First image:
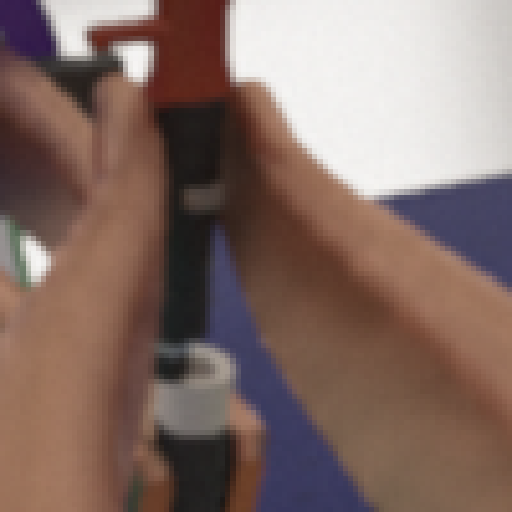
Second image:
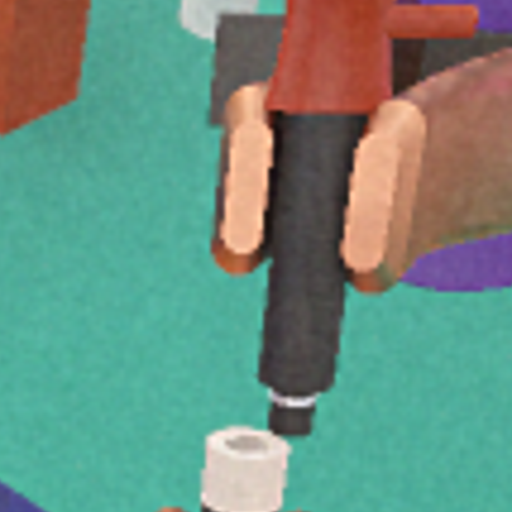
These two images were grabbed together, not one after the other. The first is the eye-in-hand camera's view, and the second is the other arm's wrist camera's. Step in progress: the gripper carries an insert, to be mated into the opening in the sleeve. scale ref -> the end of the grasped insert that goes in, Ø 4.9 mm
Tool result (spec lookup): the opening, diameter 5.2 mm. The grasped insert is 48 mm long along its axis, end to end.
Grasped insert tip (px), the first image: [169, 374]
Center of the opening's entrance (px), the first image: [195, 365]
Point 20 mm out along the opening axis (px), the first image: [208, 209]
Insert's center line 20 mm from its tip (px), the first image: [180, 210]
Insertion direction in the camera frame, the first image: [-0.02, 0.93, 0.38]
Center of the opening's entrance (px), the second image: [247, 443]
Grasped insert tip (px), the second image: [289, 429]
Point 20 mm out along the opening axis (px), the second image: [269, 257]
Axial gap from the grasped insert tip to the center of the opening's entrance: 1.0 mm
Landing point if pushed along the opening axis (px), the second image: [288, 438]
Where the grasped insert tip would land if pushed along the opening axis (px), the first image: [168, 382]

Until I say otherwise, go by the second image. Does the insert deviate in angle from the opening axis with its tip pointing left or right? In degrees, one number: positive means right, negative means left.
+0.8

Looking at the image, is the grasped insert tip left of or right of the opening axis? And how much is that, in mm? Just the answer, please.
4.3 mm right

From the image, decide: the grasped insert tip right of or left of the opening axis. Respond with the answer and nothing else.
Right

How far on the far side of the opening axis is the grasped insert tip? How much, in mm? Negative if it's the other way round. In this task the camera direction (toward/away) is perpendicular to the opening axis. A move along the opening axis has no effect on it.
+2.8

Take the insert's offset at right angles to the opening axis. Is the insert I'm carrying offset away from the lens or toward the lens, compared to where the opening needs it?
It's offset away from the lens.

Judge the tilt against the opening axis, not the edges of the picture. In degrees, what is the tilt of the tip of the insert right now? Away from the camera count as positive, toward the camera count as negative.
+3.1°

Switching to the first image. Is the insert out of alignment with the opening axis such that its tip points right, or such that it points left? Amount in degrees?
0.4° right
